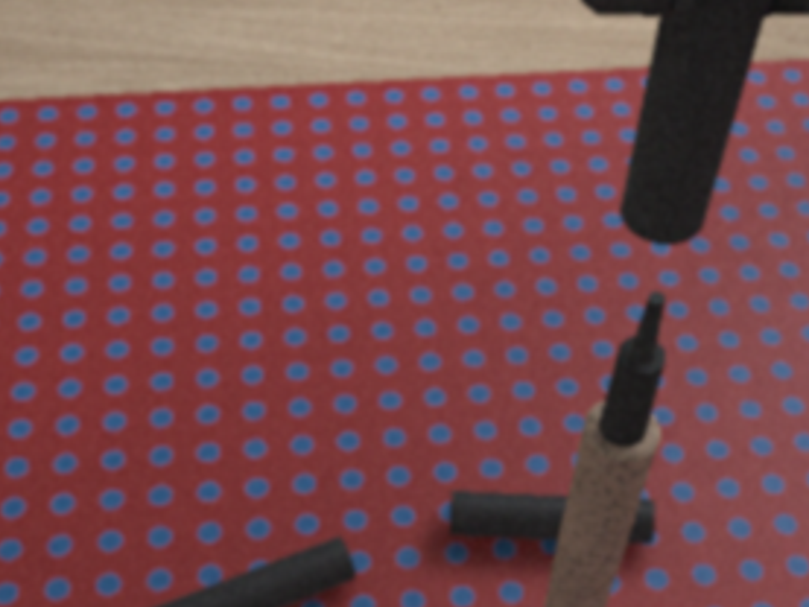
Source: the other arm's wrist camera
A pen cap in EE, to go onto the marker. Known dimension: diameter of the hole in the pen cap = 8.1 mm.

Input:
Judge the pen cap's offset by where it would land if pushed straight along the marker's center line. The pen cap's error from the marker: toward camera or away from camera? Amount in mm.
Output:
Away from camera, 12.8 mm.
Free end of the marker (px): (657, 297)
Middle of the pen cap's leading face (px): (661, 215)
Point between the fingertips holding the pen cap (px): (725, 15)
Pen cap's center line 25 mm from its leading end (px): (704, 44)
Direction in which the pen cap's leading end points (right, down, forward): [-0.04, 0.52, 0.85]
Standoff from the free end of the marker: 0.8 mm
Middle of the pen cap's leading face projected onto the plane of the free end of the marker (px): (660, 220)
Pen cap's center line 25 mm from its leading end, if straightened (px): (704, 44)
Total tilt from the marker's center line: 0.0 deg
